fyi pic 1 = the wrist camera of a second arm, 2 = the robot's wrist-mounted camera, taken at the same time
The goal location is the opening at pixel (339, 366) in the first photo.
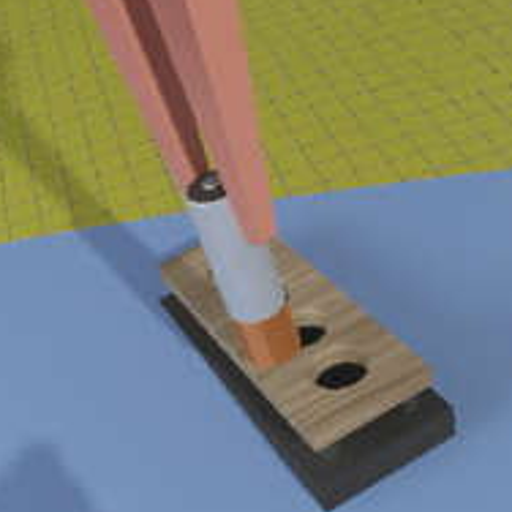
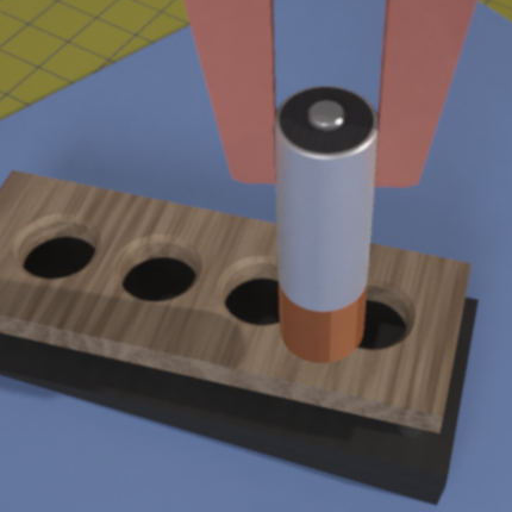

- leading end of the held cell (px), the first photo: (273, 348)
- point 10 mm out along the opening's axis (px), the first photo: (331, 336)
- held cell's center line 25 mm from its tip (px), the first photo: (245, 271)
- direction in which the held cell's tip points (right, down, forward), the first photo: [0.18, 0.71, 0.68]
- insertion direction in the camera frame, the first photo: [0.13, 0.73, 0.67]
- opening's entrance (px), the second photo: (369, 312)
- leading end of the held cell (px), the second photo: (321, 328)
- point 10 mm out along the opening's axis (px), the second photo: (373, 278)
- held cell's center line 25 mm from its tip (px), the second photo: (323, 236)
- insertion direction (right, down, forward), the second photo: [-0.03, 0.72, 0.70]
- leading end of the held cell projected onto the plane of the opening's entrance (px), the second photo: (319, 364)
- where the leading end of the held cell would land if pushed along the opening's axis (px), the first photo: (282, 378)
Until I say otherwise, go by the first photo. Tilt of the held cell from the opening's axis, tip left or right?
right
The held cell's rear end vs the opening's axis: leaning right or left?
left
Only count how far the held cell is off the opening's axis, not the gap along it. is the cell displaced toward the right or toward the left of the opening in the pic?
toward the left
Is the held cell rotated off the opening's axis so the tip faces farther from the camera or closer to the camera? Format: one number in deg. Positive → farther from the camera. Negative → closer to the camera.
1
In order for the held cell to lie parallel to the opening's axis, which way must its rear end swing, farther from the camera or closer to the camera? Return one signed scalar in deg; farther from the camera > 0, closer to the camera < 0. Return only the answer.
1
